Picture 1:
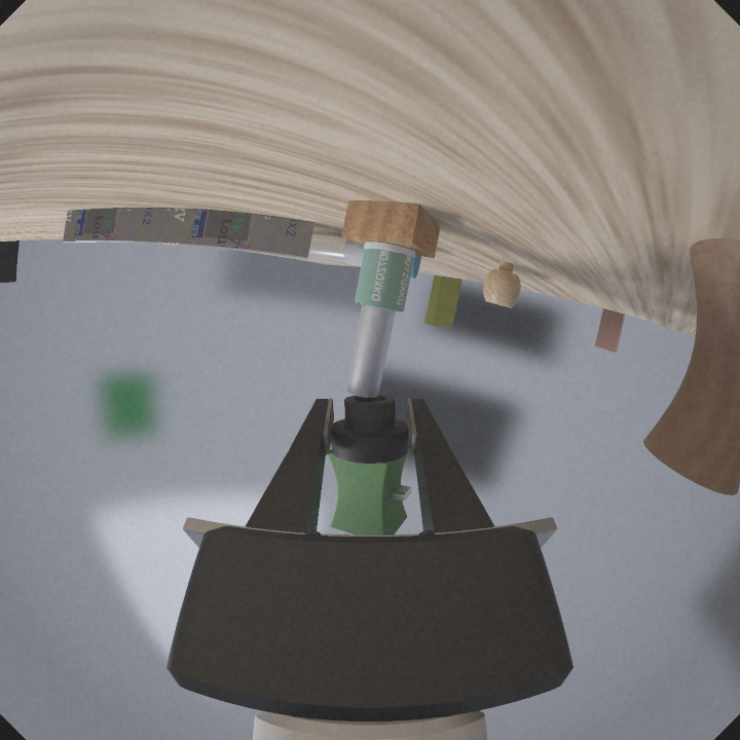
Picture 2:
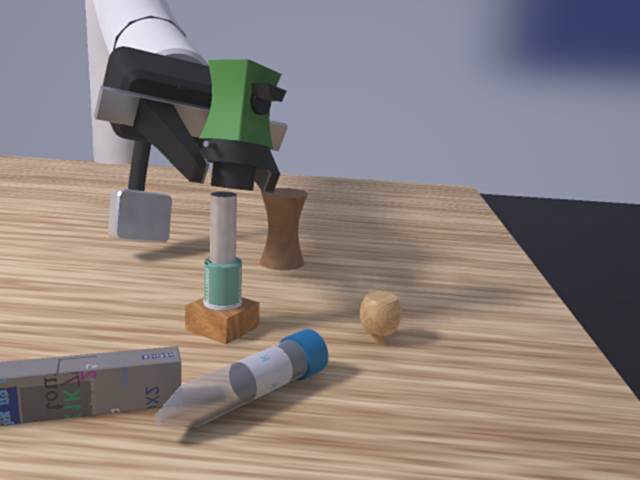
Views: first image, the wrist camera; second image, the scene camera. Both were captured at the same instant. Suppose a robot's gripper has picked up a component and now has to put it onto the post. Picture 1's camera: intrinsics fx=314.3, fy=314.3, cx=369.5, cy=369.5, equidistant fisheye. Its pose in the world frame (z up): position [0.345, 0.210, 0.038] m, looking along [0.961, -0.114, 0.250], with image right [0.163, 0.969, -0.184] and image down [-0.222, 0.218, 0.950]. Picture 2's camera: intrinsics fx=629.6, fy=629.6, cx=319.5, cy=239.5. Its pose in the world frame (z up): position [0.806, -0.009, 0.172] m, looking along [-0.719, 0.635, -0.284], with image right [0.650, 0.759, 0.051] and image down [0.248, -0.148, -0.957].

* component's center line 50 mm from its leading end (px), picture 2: (241, 104)
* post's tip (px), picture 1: (362, 391)
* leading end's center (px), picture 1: (369, 398)
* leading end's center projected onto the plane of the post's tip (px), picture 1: (371, 391)
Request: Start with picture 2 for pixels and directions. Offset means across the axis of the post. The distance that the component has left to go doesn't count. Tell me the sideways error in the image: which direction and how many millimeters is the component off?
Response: Right, 5 mm
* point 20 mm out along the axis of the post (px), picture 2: (223, 161)
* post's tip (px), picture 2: (223, 194)
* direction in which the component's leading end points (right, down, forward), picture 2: [-0.12, 0.99, 0.05]
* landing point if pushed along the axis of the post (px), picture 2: (231, 194)
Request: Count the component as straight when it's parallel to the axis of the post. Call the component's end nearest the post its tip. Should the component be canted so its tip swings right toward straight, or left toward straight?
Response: Right
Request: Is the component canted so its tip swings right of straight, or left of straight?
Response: Left
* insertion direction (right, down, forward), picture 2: [-0.05, 0.96, 0.28]
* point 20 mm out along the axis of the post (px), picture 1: (355, 427)
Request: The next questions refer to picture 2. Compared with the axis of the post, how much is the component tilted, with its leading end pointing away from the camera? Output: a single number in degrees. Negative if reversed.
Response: -13
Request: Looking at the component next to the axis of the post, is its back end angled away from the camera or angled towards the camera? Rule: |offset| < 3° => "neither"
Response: away
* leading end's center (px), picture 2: (231, 188)
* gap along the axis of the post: 0.4 cm
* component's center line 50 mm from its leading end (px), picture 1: (369, 488)
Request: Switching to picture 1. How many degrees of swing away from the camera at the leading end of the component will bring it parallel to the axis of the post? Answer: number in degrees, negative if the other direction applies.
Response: -9
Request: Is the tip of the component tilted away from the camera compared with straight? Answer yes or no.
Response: yes
